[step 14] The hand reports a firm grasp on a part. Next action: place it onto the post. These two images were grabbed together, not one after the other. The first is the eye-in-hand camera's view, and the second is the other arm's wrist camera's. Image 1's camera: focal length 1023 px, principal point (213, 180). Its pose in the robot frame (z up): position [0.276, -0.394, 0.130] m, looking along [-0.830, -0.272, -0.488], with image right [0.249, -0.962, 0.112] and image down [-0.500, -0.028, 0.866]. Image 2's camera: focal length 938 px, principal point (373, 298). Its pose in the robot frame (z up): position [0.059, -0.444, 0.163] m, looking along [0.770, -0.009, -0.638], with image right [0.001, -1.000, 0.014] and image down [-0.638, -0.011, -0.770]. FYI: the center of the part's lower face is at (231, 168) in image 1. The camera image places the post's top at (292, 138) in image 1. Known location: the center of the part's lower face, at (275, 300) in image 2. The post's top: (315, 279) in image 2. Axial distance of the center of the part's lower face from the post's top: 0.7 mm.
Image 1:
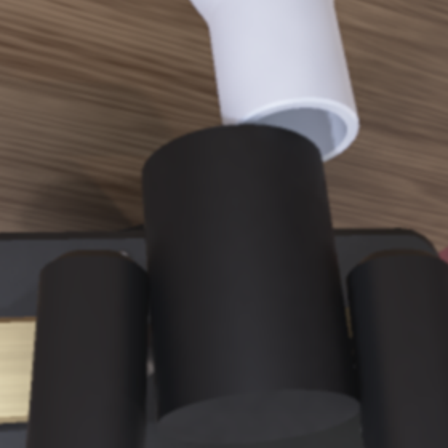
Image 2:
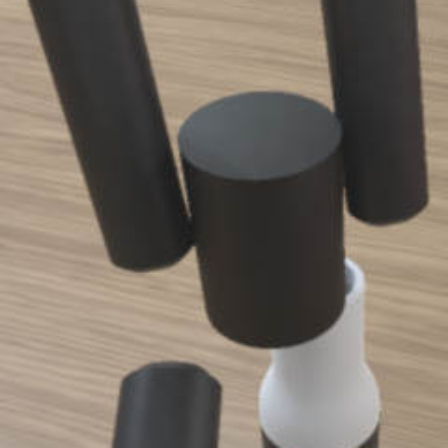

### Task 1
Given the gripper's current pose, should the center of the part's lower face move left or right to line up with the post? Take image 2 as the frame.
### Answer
Right
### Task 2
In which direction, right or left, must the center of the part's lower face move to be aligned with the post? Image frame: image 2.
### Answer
Right
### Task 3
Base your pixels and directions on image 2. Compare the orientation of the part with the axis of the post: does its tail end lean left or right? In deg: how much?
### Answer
Left, 1.1°
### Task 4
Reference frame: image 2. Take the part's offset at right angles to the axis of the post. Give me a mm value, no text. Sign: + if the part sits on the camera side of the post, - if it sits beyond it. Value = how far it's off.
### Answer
5.7
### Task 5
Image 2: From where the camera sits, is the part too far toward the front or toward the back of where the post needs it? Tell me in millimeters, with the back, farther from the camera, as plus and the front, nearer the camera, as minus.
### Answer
-5.7 mm
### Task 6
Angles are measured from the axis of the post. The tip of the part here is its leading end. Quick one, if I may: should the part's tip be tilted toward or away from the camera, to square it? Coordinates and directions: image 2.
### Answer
Toward
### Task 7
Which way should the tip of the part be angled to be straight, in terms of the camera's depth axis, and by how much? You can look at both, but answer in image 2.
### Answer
Toward the camera, 2.5°
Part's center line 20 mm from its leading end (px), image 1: (248, 323)
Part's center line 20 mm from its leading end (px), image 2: (266, 197)
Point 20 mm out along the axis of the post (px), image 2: (312, 175)
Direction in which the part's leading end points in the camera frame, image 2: [0.00, 0.74, 0.67]
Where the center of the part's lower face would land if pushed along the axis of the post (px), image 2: (276, 303)
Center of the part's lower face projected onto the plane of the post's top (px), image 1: (231, 163)
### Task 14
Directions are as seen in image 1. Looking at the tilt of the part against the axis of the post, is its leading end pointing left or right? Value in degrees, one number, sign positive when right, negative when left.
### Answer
1.8
